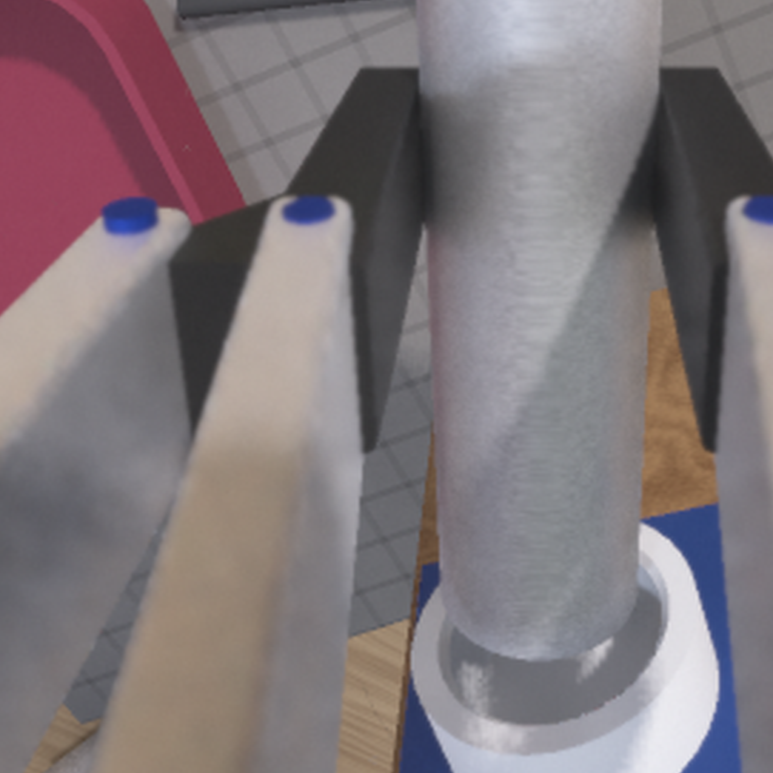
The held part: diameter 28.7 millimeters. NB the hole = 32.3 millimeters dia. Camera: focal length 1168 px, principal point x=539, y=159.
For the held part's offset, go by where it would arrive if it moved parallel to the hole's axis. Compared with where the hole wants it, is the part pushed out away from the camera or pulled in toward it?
Pushed out
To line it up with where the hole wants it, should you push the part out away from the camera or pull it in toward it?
Pull in
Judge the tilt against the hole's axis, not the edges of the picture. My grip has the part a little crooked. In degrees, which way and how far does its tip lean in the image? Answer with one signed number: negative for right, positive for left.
15.5°
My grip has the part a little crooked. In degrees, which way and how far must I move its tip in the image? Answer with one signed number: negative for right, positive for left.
-15.5°
